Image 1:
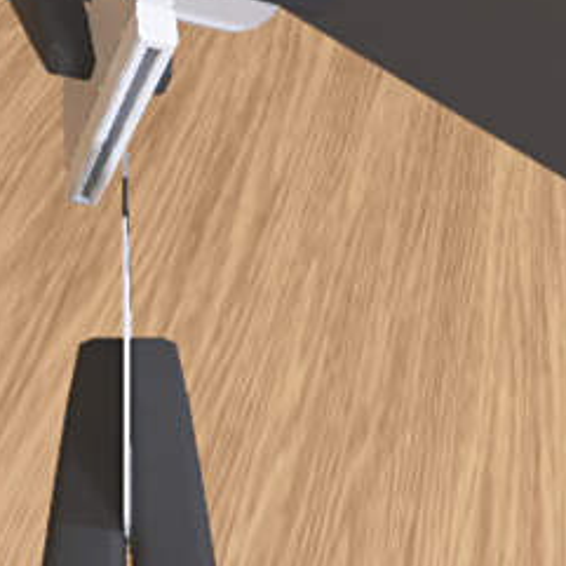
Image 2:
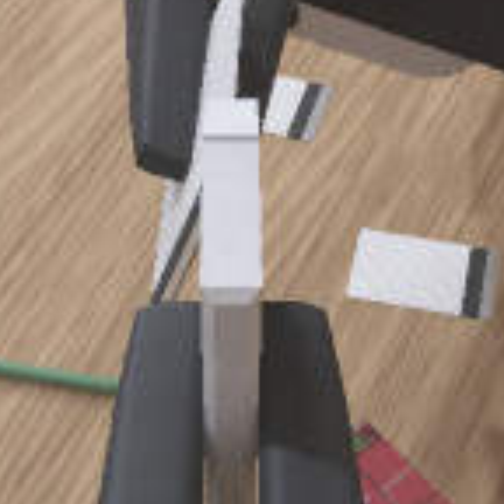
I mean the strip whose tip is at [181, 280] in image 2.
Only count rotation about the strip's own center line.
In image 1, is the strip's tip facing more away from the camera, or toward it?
away

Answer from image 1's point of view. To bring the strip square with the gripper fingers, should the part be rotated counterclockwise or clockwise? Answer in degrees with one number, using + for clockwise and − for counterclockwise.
1

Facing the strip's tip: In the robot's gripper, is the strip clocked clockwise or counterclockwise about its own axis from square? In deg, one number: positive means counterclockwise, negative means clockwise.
-1
